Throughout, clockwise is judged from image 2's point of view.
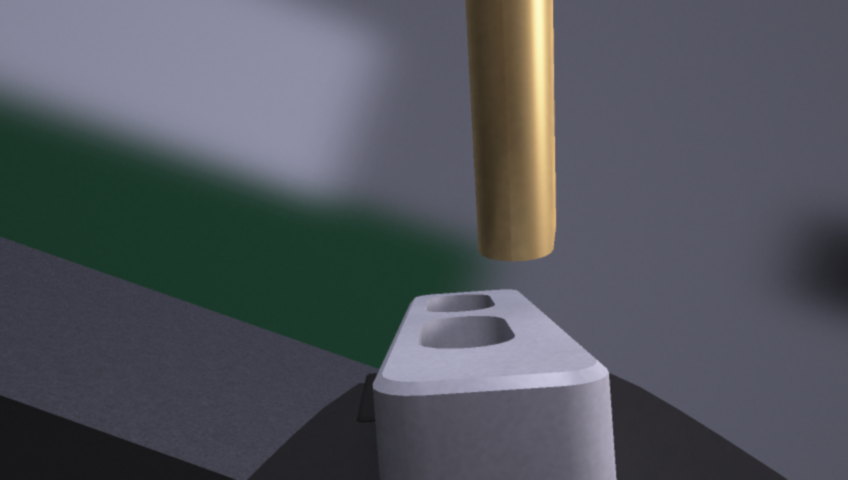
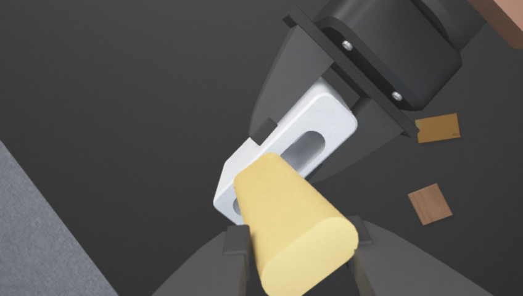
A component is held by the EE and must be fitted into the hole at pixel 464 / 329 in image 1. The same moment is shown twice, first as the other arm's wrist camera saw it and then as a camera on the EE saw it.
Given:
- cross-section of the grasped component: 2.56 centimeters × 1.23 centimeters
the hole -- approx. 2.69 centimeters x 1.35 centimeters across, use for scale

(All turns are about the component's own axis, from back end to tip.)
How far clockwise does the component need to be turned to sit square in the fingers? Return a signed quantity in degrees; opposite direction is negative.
30.4
